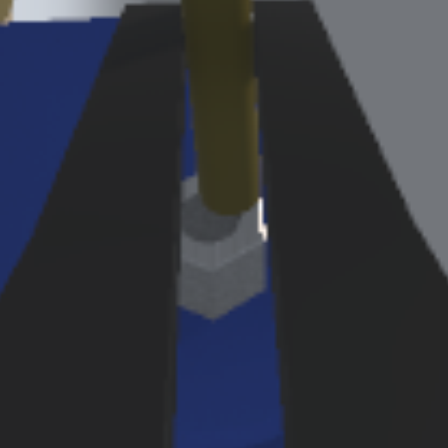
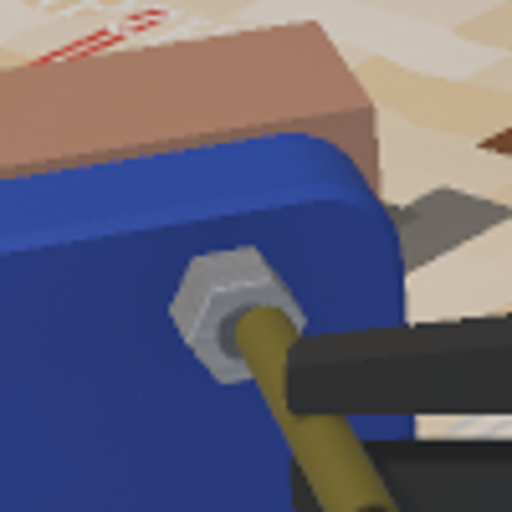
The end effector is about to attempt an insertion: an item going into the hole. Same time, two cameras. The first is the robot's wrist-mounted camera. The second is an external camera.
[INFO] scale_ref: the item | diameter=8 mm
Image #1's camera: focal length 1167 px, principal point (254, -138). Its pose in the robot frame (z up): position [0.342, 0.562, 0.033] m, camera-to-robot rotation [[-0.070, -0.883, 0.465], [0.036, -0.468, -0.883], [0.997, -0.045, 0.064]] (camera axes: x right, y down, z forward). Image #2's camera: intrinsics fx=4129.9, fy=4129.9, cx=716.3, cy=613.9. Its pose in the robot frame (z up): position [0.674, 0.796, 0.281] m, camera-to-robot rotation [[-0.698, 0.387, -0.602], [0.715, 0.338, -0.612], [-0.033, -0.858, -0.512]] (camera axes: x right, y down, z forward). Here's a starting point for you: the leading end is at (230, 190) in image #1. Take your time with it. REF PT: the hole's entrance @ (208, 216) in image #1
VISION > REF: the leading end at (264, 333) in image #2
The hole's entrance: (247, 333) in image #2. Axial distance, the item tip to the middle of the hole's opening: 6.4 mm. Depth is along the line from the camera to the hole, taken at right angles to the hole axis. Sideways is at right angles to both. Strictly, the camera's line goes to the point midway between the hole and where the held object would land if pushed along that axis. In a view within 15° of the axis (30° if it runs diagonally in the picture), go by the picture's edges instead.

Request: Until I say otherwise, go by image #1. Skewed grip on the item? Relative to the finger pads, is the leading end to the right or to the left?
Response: Right
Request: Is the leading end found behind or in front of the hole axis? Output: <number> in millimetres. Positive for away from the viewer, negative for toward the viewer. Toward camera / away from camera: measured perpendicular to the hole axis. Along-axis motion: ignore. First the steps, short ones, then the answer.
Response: Image #1: leading end at (230, 190), hole at (208, 216)
Image #2: leading end at (264, 333), hole at (247, 333)
Let g be the gap along the axis, d the offset away from image #1's camera, and s the offset to the right in image #1
s ≈ 2.8 mm
In image #1 it looks 3.1 mm out along the axis: 0.61 g + 0.79 d - 0.01 s = 3.1
In image #2 it looks 1.0 mm out along the axis: 0.48 g - 0.33 d - 0.81 s = 1.0
Solving: g = 6.2 mm, d = -0.8 mm
Final answer: -0.8
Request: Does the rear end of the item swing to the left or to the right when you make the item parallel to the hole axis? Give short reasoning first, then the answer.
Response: Leading end at (230, 190)
30 mm back along its center line: (217, 19)
If it were straight, that would be at (226, 17)
The difference has a component of 9.4 px to the left
At about 8.82 px/mm, that's 9.4 / 8.82 = 1.1 mm
Its rear end leans asin(1.1 / 30) = 2° that way, so its leading end points to the right
Final answer: Right
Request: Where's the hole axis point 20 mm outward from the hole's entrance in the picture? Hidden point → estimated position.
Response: (205, 111)
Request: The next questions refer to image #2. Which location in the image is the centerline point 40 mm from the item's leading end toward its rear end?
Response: (344, 479)
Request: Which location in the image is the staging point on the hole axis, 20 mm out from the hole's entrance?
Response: (283, 398)
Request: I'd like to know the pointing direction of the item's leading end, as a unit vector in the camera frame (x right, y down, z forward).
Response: [-0.33, -0.50, 0.80]
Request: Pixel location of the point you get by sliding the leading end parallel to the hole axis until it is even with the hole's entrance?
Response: (253, 312)
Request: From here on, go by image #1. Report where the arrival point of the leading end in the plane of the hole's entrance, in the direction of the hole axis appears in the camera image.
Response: (230, 221)
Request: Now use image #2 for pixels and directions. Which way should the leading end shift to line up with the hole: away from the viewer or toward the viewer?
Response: Away
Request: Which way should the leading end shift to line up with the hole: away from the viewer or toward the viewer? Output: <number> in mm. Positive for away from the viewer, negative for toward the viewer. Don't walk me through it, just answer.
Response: 2.3
